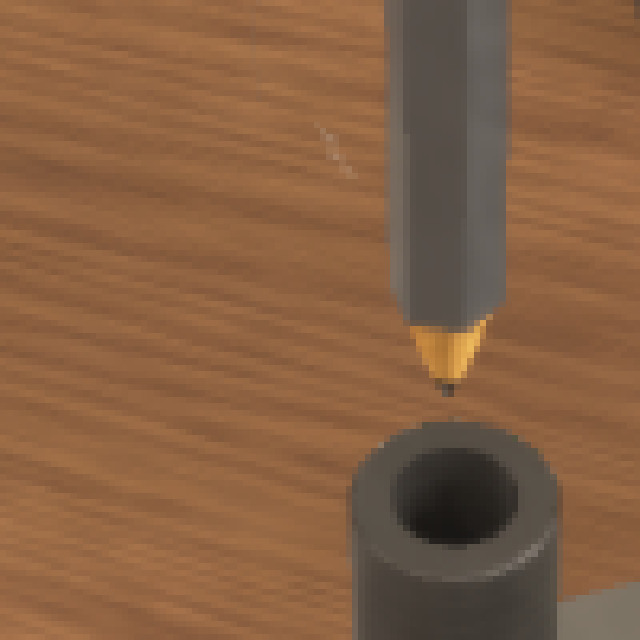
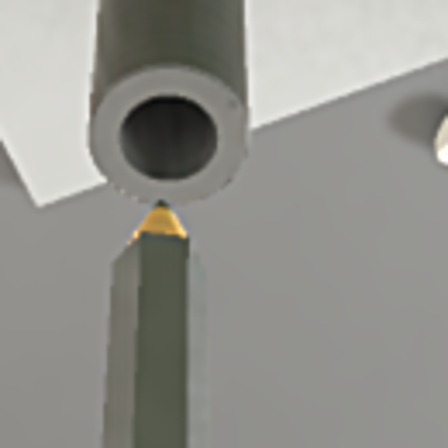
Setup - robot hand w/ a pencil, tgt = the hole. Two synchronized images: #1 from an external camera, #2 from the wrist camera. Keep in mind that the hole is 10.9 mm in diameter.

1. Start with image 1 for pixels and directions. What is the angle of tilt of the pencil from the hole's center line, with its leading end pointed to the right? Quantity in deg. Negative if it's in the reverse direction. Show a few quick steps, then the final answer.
Leading end at (447, 393)
30 mm back along its center line: (447, 134)
If it were straight, that would be at (447, 134)
The difference has a component of 0.0 px to the left
At about 12.96 px/mm, that's 0.0 / 12.96 = 0.0 mm
Its rear end leans asin(0.0 / 30) = 0° that way
So: 0
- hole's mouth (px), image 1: (454, 496)
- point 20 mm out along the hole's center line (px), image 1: (454, 336)
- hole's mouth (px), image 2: (168, 138)
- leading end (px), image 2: (161, 203)
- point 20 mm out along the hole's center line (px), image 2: (166, 237)
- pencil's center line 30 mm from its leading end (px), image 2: (157, 374)
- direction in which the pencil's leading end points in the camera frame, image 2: [0.02, -0.61, 0.79]
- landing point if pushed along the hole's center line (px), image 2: (163, 140)
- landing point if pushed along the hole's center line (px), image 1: (447, 497)
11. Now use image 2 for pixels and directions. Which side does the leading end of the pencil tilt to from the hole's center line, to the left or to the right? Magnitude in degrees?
0°
